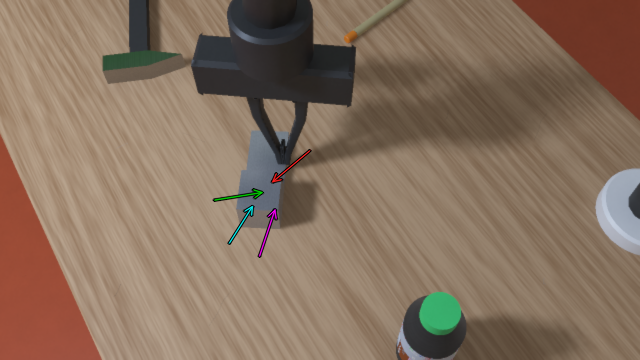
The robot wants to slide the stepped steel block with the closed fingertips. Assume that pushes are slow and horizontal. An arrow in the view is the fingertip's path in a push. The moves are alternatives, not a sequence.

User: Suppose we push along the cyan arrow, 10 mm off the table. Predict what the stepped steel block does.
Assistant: It slides along with almost no turn.

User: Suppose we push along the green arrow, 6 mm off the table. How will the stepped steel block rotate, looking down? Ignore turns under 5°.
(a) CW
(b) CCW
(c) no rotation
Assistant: c
